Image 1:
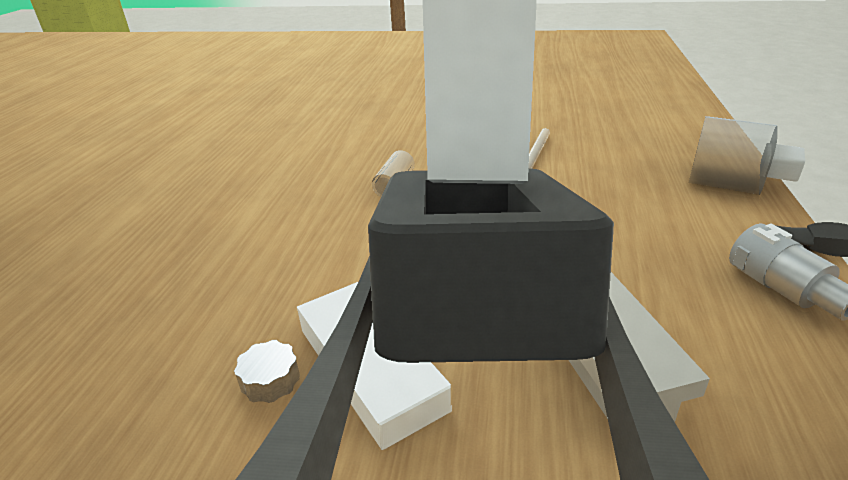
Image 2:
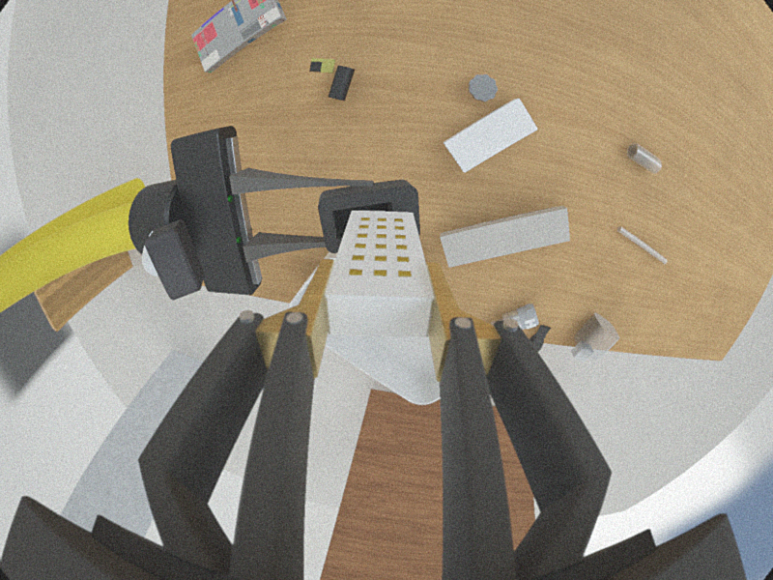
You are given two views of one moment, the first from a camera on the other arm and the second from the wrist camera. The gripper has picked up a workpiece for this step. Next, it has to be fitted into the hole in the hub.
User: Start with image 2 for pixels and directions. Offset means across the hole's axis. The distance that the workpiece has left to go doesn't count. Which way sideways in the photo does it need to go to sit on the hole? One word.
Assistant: left

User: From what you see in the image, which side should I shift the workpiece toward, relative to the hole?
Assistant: The left

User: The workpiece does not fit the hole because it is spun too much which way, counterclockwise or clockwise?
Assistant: clockwise

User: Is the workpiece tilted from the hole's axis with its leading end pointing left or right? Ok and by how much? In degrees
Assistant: Right, 9 degrees

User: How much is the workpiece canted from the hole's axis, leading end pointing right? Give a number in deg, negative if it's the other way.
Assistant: 9

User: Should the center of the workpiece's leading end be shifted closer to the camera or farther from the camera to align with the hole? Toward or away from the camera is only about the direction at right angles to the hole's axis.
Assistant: Closer
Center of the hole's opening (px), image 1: [473, 193]
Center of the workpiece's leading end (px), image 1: [481, 156]
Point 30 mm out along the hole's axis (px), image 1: [472, 30]
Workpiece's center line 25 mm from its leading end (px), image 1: [483, 30]
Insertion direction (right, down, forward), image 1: [0.02, 0.97, 0.25]
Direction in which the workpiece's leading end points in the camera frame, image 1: [0.03, 0.91, 0.41]
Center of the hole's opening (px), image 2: [363, 220]
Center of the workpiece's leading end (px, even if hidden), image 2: [381, 224]
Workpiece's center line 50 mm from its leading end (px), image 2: [380, 261]
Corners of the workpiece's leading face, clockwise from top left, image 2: [353, 211], [411, 213], [409, 237], [353, 235]
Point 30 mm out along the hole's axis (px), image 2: [369, 237]
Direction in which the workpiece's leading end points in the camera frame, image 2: [0.00, -0.55, 0.84]
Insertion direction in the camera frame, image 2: [-0.17, -0.53, 0.83]
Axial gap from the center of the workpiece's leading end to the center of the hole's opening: 0.006 m
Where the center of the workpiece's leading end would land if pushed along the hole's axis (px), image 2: [380, 221]
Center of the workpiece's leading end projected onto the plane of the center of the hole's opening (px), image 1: [481, 184]
